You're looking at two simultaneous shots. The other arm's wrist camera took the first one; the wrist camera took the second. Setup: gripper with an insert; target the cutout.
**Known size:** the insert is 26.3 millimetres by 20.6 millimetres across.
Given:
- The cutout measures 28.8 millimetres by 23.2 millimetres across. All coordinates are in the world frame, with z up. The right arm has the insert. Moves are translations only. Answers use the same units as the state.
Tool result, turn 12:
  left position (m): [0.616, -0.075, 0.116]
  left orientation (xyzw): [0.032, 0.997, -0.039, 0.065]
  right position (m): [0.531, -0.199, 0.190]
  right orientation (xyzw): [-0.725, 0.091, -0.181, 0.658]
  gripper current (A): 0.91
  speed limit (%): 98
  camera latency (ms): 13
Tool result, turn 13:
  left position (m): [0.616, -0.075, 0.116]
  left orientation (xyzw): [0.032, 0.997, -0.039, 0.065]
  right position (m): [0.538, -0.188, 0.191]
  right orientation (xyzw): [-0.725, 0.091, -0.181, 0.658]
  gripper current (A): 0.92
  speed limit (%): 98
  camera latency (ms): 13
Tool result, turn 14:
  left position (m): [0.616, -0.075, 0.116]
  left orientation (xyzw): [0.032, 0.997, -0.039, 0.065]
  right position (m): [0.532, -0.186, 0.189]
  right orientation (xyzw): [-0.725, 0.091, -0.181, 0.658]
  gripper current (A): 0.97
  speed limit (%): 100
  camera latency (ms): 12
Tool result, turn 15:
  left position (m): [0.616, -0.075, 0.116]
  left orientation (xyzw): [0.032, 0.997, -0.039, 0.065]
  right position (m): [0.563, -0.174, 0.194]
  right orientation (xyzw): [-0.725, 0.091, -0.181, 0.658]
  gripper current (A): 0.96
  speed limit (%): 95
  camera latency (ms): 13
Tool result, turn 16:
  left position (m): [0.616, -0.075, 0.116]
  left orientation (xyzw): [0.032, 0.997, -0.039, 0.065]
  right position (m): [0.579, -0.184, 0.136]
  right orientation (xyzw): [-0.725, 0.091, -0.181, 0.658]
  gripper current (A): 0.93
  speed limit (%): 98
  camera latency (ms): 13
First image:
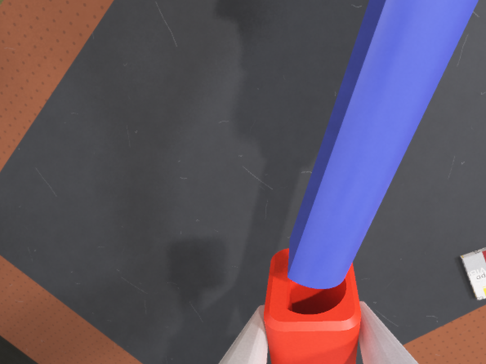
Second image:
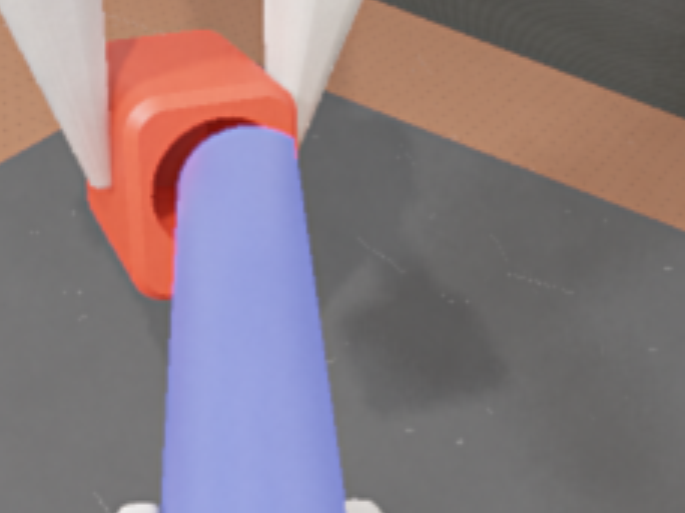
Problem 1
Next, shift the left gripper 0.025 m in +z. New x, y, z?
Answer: [0.616, -0.075, 0.141]
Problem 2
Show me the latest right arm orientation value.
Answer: [-0.725, 0.091, -0.181, 0.658]
